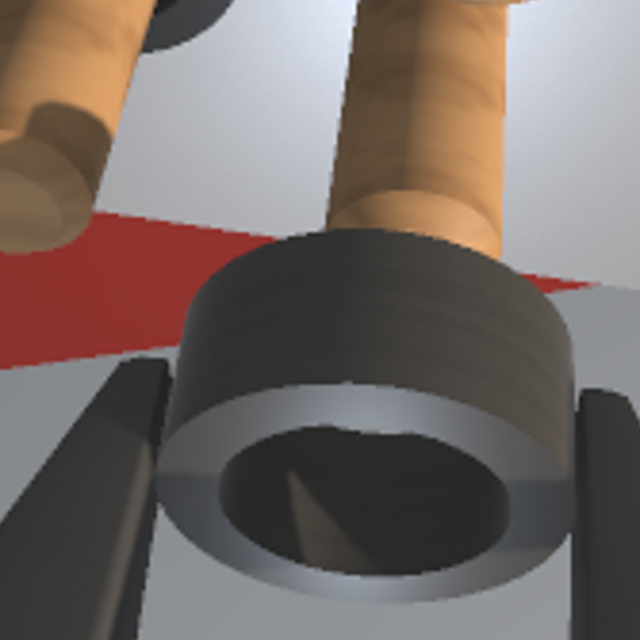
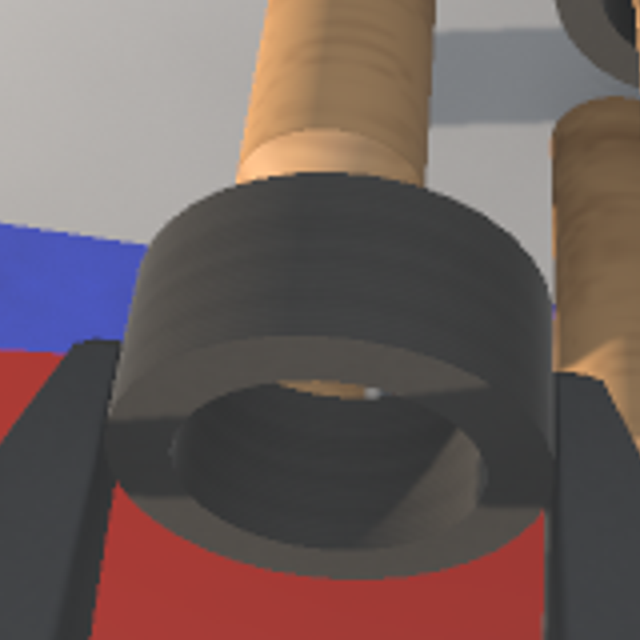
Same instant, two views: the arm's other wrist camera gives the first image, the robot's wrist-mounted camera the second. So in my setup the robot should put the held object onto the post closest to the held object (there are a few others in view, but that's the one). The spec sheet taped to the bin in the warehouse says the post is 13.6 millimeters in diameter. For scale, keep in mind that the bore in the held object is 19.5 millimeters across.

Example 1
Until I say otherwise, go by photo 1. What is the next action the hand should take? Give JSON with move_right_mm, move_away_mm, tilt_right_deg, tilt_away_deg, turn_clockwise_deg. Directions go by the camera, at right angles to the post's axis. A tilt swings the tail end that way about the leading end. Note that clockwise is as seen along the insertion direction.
{"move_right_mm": 1.8, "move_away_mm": 0.0, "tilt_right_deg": 0, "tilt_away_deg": 0, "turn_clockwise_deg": 0}
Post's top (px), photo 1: (409, 272)
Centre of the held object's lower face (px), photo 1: (377, 356)
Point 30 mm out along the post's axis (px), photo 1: (381, 634)
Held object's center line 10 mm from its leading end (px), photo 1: (366, 475)
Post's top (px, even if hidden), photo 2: (327, 218)
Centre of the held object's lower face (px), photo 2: (343, 313)
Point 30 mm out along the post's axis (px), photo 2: (285, 603)
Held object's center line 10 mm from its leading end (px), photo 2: (330, 438)
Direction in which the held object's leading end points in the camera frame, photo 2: [0.04, -0.74, 0.67]
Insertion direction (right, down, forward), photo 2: [0.04, -0.75, 0.67]
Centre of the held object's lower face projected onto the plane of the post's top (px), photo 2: (352, 221)
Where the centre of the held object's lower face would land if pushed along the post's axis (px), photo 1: (385, 269)
